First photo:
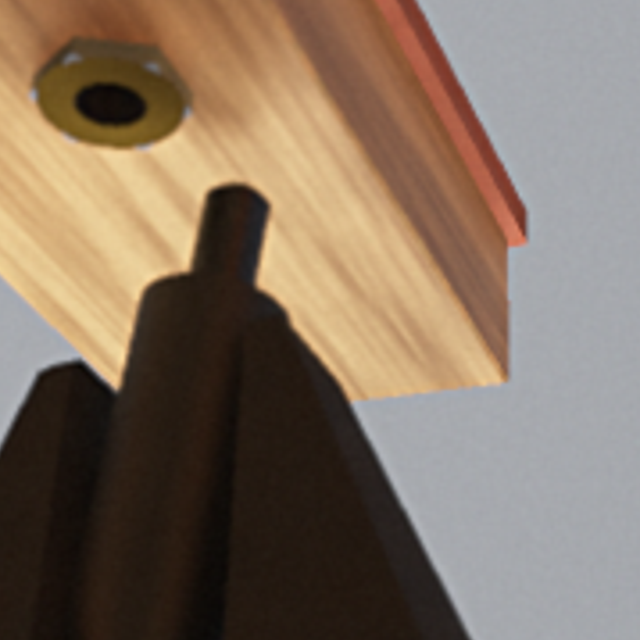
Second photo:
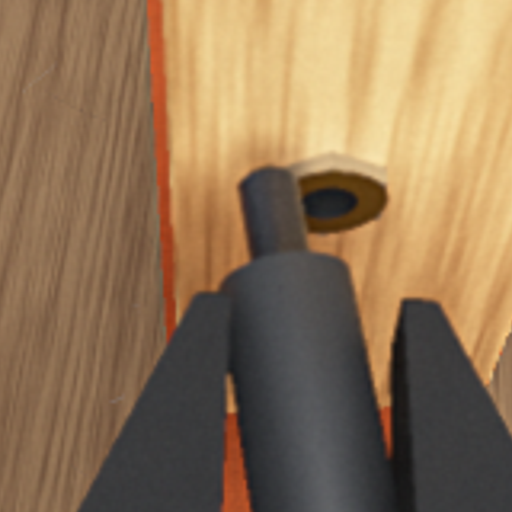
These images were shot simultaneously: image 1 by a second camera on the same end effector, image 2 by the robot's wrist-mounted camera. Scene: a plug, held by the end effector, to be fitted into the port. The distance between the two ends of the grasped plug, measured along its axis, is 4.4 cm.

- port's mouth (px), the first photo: (110, 104)
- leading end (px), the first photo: (239, 195)
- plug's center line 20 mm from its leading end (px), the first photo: (193, 417)
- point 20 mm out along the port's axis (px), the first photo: (78, 325)
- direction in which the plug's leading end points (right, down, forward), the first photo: [0.21, -0.84, 0.49]
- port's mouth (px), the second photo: (328, 203)
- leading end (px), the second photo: (265, 176)
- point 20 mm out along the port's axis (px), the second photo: (346, 389)
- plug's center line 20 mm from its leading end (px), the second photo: (301, 378)
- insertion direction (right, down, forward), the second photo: [-0.05, -0.86, 0.51]
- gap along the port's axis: 3.3 mm
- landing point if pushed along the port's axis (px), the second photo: (263, 146)
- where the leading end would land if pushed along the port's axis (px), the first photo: (242, 161)

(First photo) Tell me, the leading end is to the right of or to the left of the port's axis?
right

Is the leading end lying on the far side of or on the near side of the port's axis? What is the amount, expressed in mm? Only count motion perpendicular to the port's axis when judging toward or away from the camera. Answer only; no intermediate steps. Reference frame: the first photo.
5.7 mm to the far side

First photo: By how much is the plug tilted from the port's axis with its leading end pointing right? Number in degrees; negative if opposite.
+5

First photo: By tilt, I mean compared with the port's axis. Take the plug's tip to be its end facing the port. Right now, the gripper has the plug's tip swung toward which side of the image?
Right

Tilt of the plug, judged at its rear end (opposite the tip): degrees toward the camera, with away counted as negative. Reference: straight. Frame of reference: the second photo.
-2°

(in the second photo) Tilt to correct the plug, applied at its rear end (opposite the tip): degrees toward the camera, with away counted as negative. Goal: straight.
2°
